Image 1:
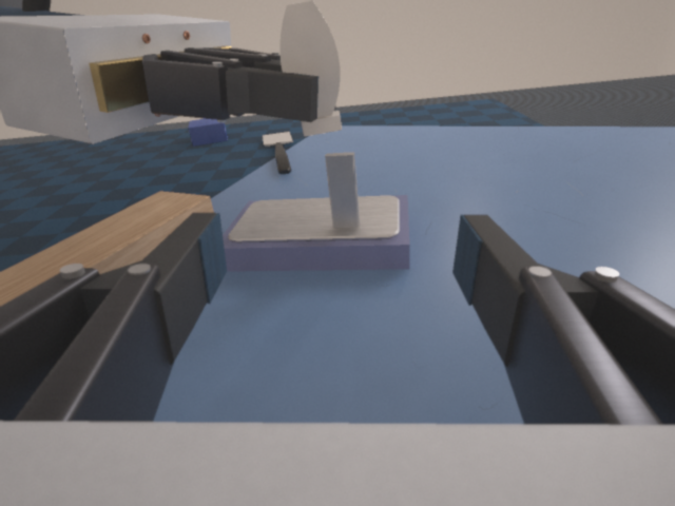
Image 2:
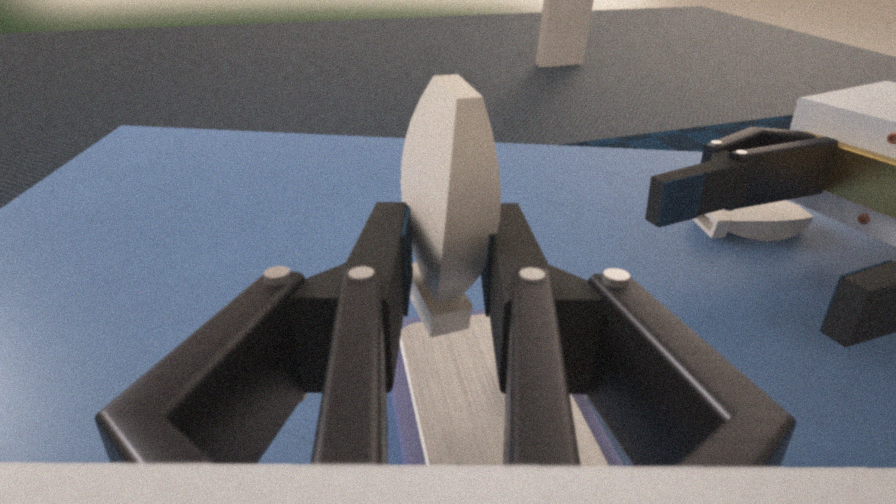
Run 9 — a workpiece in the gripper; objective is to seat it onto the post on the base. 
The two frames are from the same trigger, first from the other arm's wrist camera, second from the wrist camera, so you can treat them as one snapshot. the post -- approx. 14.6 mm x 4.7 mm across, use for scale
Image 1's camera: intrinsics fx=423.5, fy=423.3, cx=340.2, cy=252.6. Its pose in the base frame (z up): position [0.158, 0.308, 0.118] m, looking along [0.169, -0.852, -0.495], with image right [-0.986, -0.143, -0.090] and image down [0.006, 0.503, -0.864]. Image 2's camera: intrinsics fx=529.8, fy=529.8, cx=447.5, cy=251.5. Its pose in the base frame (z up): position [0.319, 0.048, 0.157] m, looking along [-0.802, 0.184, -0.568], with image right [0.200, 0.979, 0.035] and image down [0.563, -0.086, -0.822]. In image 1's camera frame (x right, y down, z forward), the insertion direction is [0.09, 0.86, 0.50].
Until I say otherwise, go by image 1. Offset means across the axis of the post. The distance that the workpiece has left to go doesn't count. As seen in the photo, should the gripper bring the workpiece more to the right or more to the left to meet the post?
It should bring it more to the right.
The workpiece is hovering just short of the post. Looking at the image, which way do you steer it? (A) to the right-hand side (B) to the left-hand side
A
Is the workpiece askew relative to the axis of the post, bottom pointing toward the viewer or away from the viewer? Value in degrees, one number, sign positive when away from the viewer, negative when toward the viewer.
+1
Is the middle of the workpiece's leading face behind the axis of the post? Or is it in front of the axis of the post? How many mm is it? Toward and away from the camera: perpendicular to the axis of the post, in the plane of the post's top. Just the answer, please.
36.8 mm behind
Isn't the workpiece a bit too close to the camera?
No
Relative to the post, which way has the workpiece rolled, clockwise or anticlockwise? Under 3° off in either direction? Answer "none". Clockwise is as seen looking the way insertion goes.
Anticlockwise
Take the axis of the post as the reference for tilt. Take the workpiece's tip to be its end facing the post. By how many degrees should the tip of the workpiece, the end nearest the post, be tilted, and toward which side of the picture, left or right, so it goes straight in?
4° to the left
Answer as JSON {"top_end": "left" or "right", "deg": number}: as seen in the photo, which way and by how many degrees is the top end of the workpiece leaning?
{"top_end": "left", "deg": 4}
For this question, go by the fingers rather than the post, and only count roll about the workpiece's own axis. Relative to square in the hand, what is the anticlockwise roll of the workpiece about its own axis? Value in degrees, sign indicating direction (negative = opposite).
+22
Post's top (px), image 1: (339, 154)
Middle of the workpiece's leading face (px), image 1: (322, 130)
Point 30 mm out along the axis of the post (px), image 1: (333, 90)
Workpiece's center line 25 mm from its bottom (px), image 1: (314, 84)
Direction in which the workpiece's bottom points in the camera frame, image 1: [0.16, 0.84, 0.52]
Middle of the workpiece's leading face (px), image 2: (435, 306)
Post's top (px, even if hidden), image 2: (534, 274)
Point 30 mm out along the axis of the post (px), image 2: (548, 190)
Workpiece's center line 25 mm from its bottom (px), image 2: (442, 234)
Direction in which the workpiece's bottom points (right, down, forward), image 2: [-0.09, 0.79, 0.61]
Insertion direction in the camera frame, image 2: [-0.03, 0.82, 0.57]
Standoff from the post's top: 3.4 mm
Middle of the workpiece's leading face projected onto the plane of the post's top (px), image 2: (435, 316)
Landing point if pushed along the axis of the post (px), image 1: (323, 136)
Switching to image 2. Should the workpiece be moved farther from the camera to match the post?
Yes
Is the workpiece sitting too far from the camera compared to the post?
No
